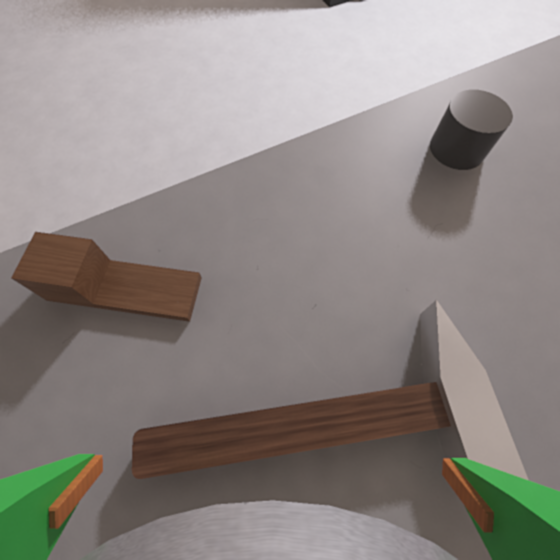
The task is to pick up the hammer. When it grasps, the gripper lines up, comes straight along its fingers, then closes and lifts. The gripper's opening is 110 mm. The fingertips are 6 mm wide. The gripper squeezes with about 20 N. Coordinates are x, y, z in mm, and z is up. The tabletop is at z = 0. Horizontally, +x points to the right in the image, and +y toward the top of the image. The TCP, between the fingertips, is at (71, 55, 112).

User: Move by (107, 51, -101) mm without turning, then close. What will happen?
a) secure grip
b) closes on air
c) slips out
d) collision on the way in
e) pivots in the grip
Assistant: a

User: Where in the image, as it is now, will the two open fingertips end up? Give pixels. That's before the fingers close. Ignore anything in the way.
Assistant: (354, 366) and (522, 368)

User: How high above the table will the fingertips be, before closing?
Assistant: 11 mm
